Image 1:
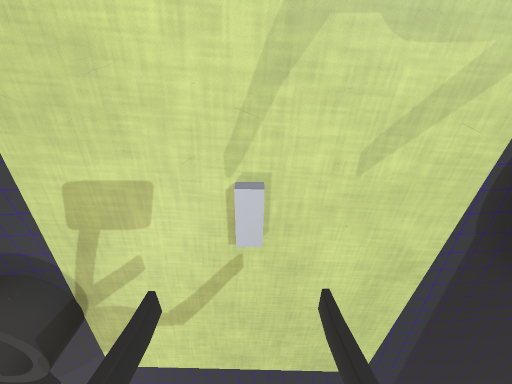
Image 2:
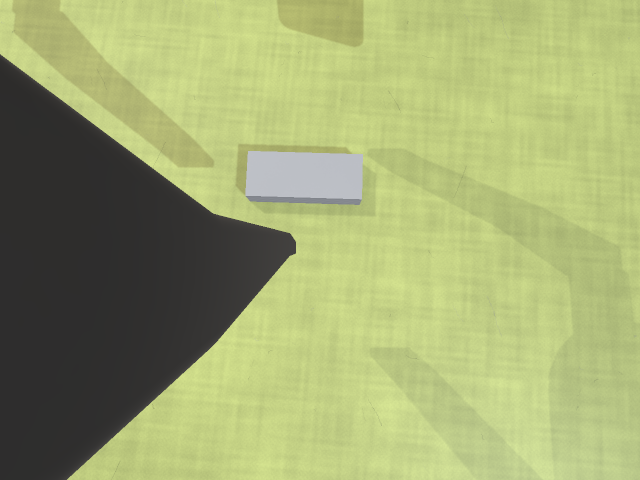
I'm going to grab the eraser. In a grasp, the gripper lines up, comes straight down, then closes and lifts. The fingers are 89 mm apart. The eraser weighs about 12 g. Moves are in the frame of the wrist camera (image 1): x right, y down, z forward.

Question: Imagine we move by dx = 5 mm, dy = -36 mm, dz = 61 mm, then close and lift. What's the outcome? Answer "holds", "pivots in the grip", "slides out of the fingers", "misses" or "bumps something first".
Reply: holds
